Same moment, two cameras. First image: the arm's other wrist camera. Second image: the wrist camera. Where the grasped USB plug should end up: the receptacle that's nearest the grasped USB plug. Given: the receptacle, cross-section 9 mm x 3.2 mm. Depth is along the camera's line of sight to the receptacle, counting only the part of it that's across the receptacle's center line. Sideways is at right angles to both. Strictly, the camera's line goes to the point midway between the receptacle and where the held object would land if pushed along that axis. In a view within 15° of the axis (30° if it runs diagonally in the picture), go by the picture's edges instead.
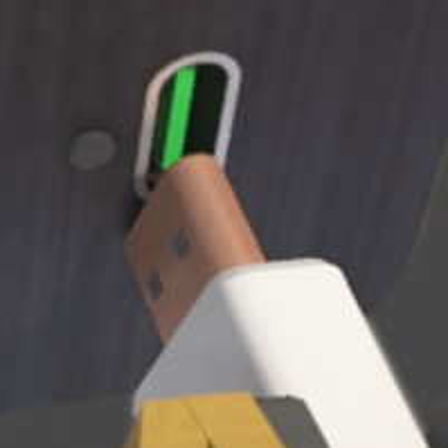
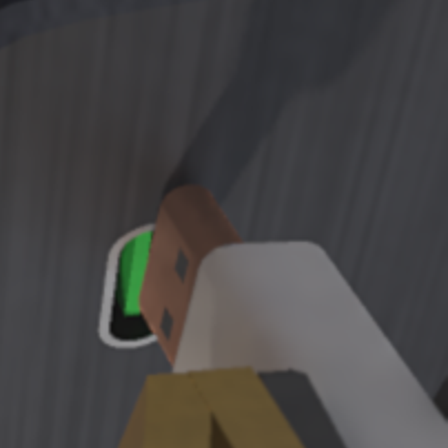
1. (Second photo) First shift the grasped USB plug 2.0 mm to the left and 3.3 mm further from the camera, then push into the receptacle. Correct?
No. Swing the grasped USB plug's tail end 3° to the left and 9° further from the camera, pivoting on its tip. Turn it 9° anticlockwise, as seen from its tail end. Then make that move, and push it straight in.
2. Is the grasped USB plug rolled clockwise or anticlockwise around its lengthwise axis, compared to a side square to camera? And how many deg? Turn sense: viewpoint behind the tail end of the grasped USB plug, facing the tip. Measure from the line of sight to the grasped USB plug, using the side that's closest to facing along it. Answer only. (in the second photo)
33° clockwise
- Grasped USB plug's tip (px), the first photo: (167, 201)
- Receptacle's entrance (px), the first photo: (185, 130)
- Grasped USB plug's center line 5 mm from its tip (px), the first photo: (208, 295)
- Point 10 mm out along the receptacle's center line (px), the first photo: (281, 302)
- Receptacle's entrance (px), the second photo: (143, 286)
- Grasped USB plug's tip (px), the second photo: (172, 248)
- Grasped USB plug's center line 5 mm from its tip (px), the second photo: (214, 317)
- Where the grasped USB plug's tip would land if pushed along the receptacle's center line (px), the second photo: (166, 236)
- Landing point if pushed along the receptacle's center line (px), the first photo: (160, 188)
